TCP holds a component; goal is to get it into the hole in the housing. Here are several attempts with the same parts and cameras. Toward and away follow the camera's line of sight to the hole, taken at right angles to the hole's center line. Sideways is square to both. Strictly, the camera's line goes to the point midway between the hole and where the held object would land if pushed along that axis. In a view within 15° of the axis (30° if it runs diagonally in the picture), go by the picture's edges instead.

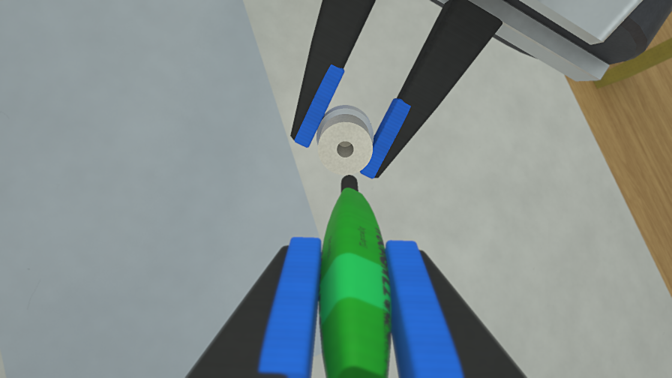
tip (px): (349, 182)
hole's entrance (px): (345, 149)
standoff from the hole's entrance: 12.6 mm

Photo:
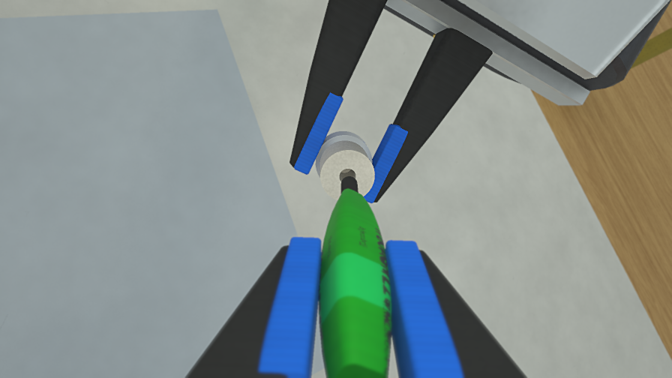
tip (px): (349, 183)
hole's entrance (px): (347, 176)
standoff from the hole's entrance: 10.1 mm

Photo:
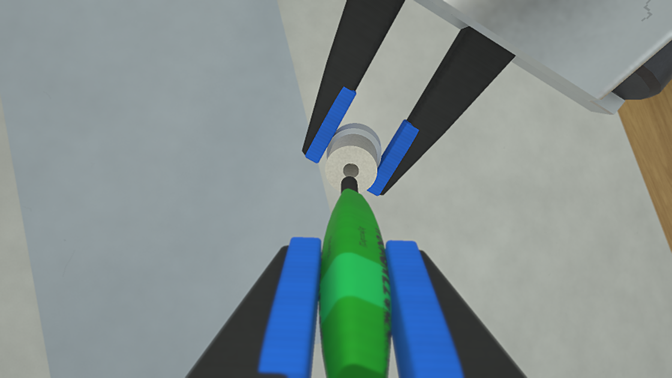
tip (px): (349, 183)
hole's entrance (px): (350, 170)
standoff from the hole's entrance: 15.3 mm

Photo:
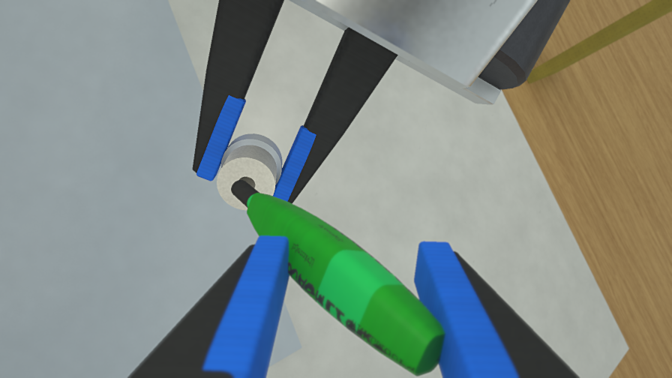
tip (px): (239, 187)
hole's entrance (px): (246, 184)
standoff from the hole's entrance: 12.4 mm

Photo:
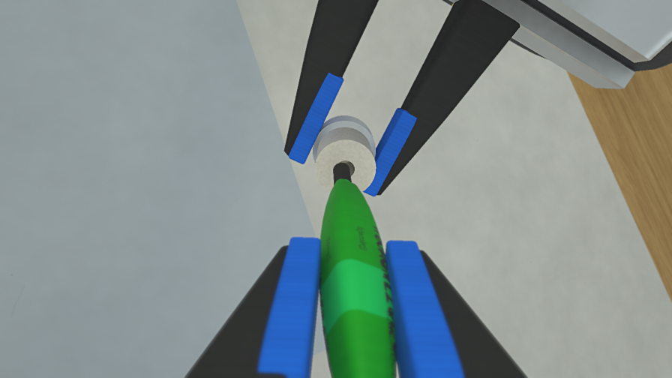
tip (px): (341, 169)
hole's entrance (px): (345, 169)
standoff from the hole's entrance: 0.3 mm

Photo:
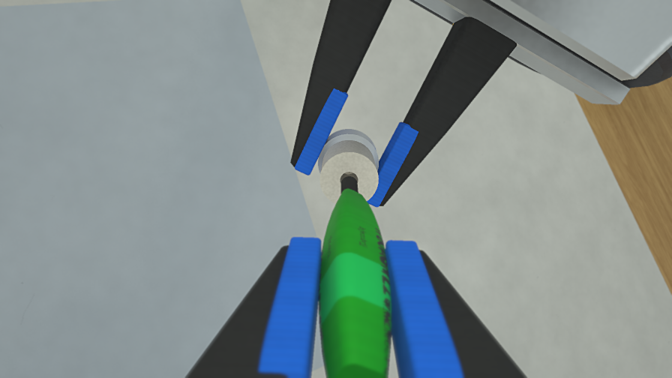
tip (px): (349, 183)
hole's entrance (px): (349, 180)
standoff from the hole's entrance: 2.5 mm

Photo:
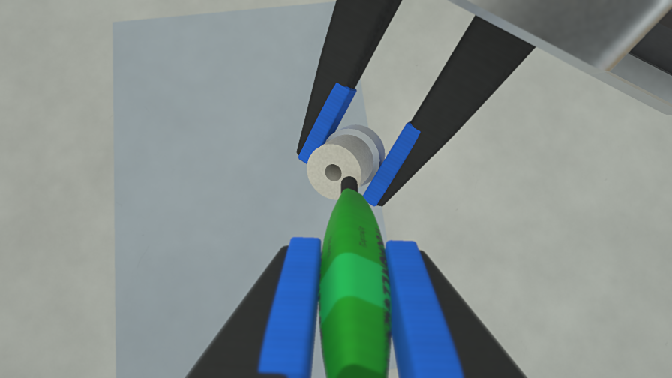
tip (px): (349, 183)
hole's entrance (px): (333, 172)
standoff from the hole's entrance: 2.3 mm

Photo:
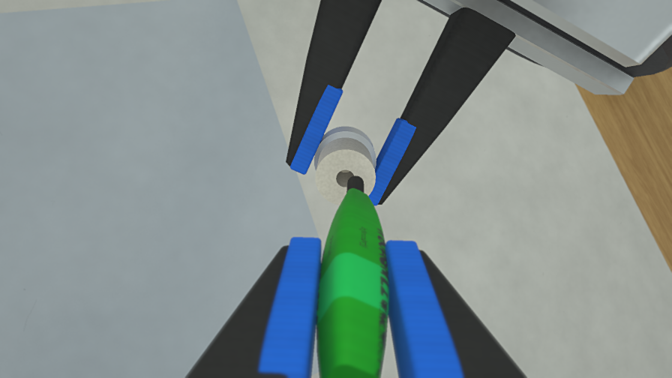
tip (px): (355, 183)
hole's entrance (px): (345, 178)
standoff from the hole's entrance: 0.2 mm
